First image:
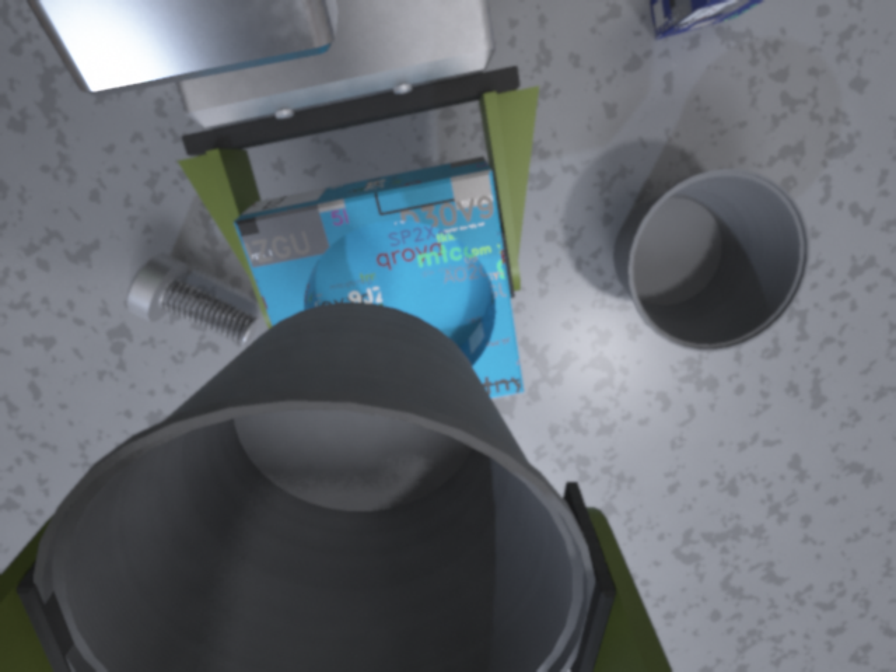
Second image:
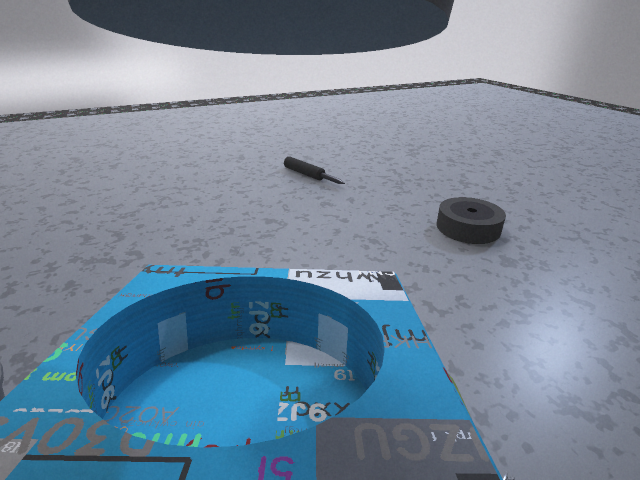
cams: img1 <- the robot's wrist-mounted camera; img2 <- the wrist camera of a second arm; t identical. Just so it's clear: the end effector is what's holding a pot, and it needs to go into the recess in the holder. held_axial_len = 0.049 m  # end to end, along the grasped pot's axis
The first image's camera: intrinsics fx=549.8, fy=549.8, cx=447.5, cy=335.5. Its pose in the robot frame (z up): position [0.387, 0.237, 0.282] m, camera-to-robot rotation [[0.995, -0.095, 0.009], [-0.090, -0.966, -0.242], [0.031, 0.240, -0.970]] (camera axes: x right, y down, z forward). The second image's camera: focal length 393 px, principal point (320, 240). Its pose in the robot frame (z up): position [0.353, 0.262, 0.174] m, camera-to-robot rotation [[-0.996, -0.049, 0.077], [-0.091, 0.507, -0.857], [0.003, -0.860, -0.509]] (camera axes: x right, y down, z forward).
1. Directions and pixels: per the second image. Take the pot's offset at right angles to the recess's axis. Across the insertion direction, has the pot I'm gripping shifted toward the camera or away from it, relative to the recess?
It has shifted toward the camera.
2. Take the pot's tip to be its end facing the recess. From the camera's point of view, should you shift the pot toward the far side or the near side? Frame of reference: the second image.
The far side
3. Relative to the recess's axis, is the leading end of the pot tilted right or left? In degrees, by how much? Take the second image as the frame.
1° right
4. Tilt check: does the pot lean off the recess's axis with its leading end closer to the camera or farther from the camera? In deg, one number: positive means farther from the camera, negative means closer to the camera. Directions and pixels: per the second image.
0
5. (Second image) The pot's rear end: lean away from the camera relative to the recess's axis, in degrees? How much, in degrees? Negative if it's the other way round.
0
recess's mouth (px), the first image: (400, 314)
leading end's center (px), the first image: (358, 417)
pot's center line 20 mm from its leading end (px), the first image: (349, 481)
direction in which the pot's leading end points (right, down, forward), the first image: [-0.06, -0.45, 0.89]
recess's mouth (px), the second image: (241, 332)
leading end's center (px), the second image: (269, 29)
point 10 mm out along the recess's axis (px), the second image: (240, 288)
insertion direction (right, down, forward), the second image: [-0.04, 0.95, 0.31]
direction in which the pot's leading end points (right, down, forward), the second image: [-0.02, 0.95, 0.30]
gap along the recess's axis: 56.0 mm
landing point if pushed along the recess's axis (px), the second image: (270, 340)
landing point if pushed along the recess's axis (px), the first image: (378, 310)
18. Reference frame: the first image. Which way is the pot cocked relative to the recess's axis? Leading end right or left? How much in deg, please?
1° left
